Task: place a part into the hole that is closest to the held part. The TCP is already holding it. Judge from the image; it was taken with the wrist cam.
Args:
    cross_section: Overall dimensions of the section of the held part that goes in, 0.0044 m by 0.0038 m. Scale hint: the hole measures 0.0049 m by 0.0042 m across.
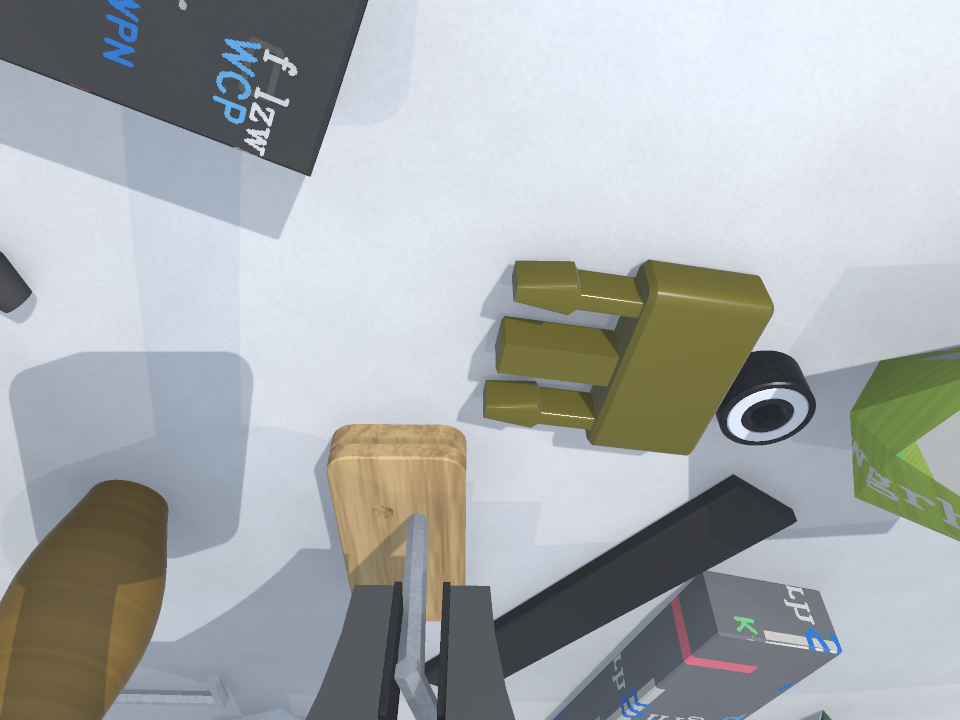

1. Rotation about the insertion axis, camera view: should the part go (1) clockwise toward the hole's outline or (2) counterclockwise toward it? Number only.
1
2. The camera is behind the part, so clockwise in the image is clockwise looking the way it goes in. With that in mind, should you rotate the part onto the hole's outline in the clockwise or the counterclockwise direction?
Rotate it in the clockwise direction.
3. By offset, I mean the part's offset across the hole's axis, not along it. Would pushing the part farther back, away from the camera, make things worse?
Yes
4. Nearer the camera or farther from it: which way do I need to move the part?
Nearer the camera.
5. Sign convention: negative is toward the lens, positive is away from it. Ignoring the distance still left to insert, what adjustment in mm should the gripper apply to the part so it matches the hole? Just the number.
-0.9
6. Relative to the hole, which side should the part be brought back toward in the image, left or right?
Left
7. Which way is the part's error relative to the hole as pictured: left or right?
Right
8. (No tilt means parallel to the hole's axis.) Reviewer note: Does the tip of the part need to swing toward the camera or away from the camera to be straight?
The tip needs to swing 21° toward the camera.
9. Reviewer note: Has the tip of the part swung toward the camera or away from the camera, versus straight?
The tip has swung 21° away from the camera.
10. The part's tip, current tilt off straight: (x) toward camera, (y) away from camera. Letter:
y
